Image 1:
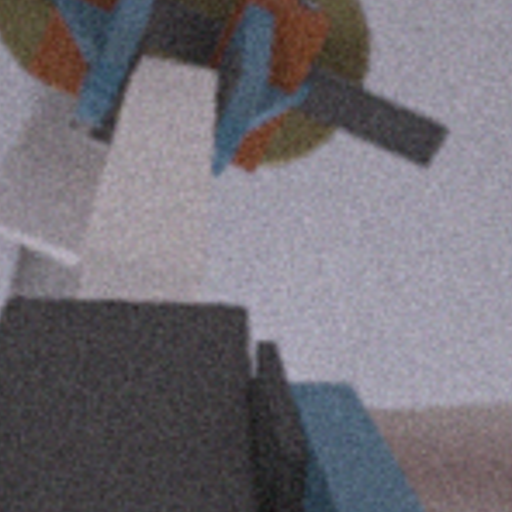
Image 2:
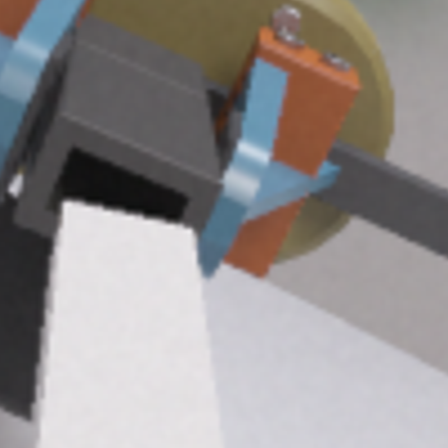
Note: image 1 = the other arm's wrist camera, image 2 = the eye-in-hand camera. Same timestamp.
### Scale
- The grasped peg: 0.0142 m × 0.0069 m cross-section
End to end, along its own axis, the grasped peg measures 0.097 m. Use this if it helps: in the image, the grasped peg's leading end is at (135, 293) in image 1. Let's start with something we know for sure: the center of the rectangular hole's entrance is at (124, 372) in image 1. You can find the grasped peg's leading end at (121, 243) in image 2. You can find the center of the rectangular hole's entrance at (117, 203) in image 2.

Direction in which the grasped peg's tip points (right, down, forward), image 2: [0.00, -0.44, 0.90]
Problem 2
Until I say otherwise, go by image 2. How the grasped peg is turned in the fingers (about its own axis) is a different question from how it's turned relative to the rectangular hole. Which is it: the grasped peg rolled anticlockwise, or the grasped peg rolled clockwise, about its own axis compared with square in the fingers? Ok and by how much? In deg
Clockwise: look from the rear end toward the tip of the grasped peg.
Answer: Clockwise, 12°
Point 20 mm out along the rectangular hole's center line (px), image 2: (115, 252)
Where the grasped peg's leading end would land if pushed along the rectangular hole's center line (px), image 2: (123, 183)
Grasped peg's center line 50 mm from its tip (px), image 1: (159, 159)
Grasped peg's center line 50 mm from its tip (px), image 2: (122, 430)
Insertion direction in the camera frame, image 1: [-0.09, 0.45, -0.89]
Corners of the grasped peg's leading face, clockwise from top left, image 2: (69, 206), (185, 231), (173, 279), (58, 255)
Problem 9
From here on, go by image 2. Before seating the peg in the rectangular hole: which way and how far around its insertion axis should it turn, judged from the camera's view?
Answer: clockwise 11°
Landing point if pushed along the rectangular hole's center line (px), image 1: (121, 395)
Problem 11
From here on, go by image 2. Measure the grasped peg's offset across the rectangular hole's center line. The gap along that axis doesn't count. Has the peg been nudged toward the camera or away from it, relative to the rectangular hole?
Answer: Toward it
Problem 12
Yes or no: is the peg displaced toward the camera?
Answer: Yes
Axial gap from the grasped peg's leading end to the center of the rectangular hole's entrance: 24.5 mm
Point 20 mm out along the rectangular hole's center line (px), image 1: (136, 288)
